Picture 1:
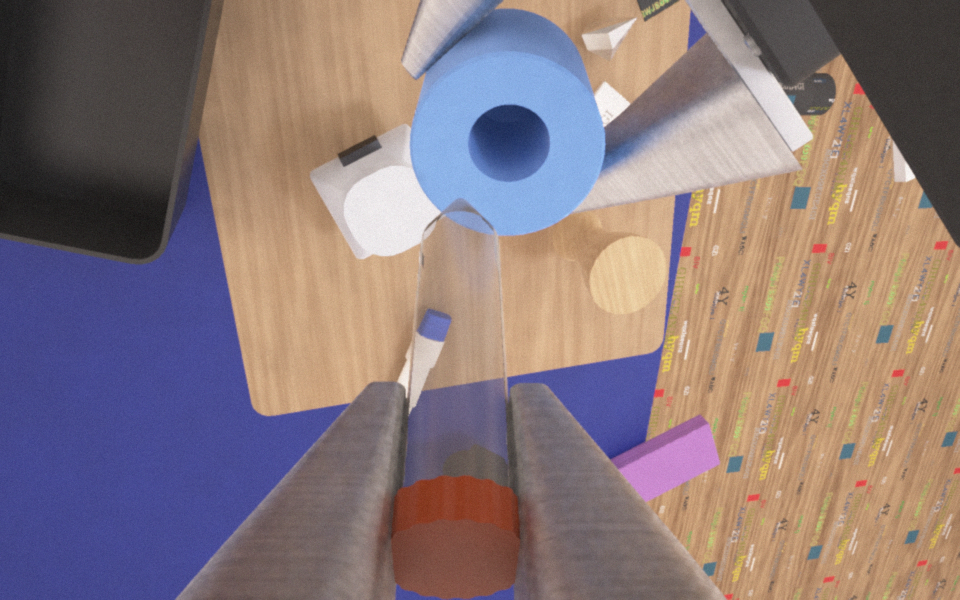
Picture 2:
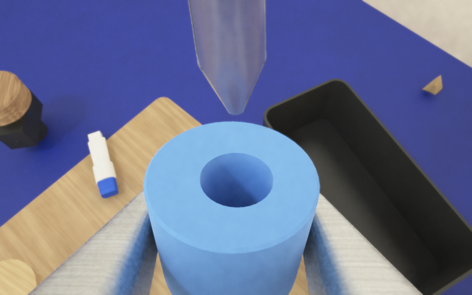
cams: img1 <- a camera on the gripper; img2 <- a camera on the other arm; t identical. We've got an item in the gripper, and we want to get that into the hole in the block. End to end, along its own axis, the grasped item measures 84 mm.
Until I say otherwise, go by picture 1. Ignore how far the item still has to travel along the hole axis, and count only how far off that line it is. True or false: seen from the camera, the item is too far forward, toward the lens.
False
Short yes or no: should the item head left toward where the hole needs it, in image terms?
No
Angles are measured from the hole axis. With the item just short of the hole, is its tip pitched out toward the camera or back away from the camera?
Out toward the camera
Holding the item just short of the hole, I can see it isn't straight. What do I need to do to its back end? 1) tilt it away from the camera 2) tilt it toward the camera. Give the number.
2
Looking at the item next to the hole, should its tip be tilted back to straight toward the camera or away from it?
Its tip should be tilted back away from the camera.
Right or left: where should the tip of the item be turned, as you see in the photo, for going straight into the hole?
right
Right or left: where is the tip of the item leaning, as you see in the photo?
left
